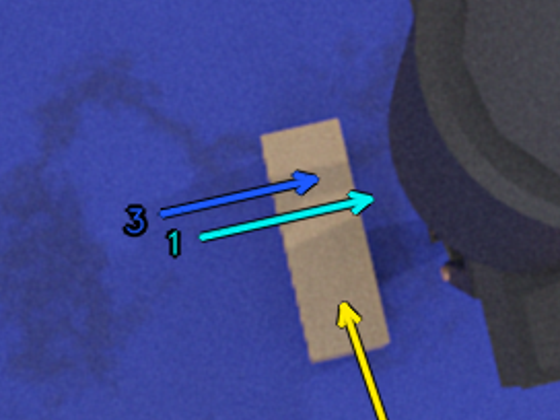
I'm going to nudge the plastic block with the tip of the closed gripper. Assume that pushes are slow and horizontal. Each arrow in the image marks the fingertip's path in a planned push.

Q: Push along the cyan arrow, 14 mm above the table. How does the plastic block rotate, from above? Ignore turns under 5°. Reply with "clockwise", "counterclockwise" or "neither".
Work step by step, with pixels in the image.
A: The push goes from [202, 237] to [369, 199].
In the image, it goes mostly right.
The center of mass is at [323, 245].
The push's line passes above the center of mass.
Pushing right, above the center of mass, turns it clockwise.
Answer: clockwise
